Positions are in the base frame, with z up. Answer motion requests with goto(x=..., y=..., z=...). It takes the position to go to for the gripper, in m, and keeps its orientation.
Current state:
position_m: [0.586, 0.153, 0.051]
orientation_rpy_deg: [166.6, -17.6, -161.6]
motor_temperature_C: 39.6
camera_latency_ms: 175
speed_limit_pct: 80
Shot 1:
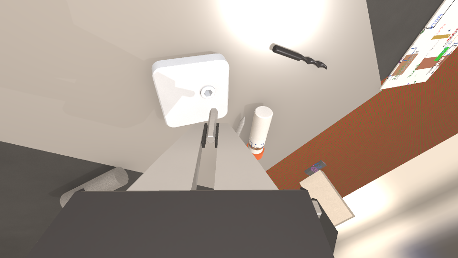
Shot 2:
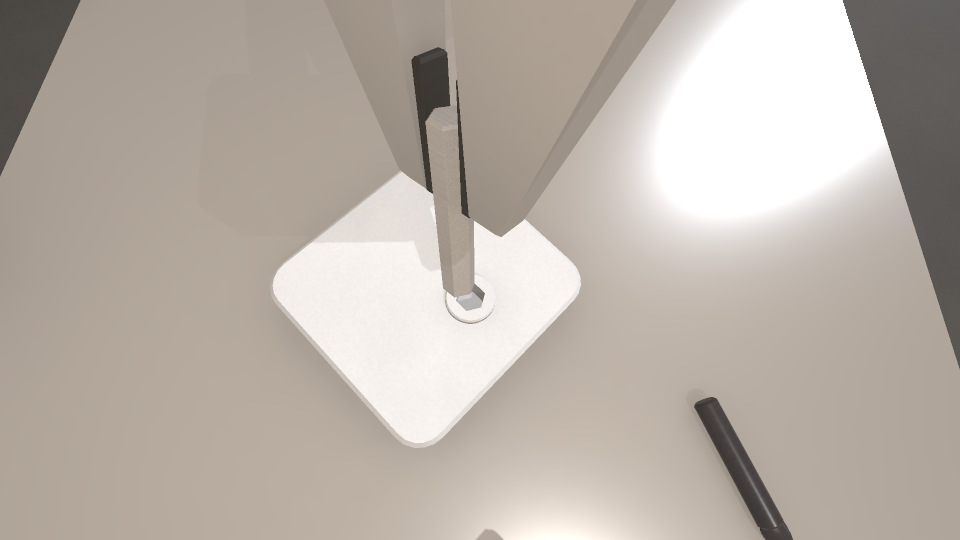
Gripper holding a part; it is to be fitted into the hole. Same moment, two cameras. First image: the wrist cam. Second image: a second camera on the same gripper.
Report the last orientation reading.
[166.6, -17.6, -161.6]
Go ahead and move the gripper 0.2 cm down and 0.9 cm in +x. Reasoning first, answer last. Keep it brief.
Now at [0.586, 0.153, 0.051]
Move by [0.009, 0.000, -0.002]
x: 0.586 + 0.009 = 0.595
y: 0.153 + 0.000 = 0.153
z: 0.051 - 0.002 = 0.049
=> goto(x=0.595, y=0.153, z=0.049)
